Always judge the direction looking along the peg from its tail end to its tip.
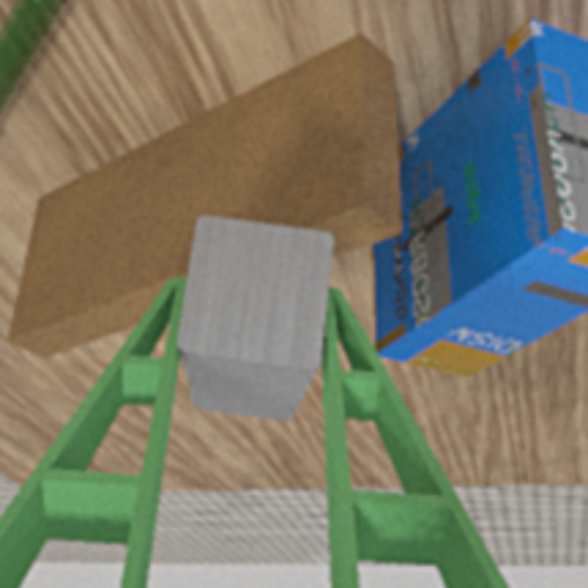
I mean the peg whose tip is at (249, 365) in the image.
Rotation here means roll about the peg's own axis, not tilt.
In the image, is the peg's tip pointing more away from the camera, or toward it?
Away
